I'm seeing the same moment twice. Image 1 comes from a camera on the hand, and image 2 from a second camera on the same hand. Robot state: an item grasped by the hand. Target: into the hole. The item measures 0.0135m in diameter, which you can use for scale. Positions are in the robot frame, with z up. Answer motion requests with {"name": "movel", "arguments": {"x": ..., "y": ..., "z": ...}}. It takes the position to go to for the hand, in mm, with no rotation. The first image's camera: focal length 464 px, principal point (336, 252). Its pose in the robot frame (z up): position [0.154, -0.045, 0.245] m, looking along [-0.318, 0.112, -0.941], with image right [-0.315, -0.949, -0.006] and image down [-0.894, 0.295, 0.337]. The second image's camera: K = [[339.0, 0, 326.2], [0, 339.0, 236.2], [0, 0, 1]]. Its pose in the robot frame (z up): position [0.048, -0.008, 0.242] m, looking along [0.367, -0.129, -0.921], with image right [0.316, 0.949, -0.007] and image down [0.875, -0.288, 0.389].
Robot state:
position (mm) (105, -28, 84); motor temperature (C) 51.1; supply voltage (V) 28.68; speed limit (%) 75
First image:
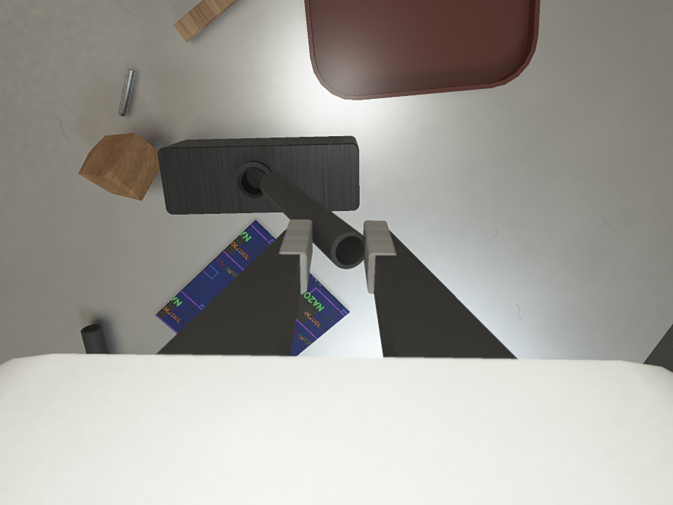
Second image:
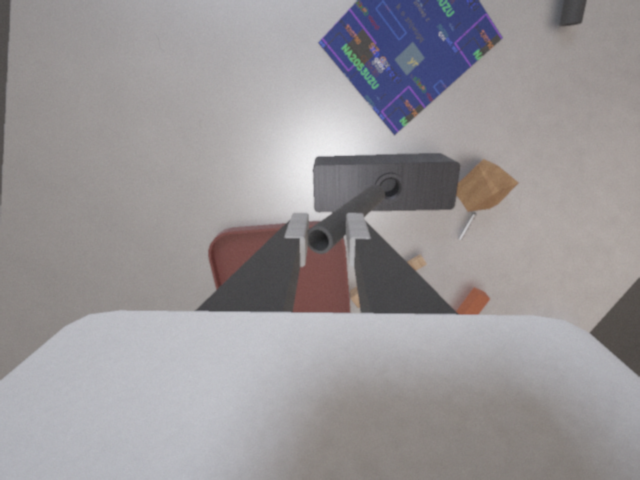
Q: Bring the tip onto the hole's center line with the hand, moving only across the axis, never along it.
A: {"name": "movel", "arguments": {"x": 108, "y": -16, "z": 84}}
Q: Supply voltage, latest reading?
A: 28.68 V
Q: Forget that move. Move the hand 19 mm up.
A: {"name": "movel", "arguments": {"x": 105, "y": -28, "z": 103}}
